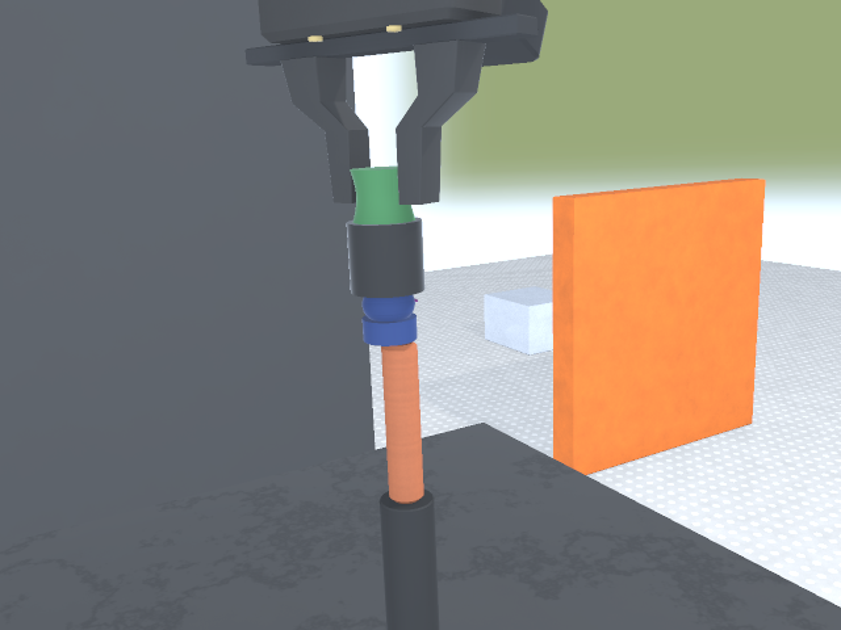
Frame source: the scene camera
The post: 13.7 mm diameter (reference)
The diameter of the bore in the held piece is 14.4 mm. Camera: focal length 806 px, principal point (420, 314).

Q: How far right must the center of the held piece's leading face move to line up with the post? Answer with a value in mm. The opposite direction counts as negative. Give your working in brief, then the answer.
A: Bottom at (390, 339), post at (399, 342)
Gap along the axis ≈ 1.4 mm
Pushed straight on, it lands at (390, 342)
Its miss has a component of 8.4 px left
Scale that way ≈ 2.66 px/mm
Offset = 8.4 / 2.66 = 3.2 mm
So: 3.2
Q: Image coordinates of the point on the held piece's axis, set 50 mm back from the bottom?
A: (383, 205)
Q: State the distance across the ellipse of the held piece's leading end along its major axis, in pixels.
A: 54 px
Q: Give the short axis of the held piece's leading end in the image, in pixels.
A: 14 px
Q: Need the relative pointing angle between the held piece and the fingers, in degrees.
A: 0°
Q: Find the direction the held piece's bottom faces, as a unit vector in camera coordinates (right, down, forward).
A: [0.04, 0.97, 0.23]
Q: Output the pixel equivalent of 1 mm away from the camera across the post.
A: 0.7
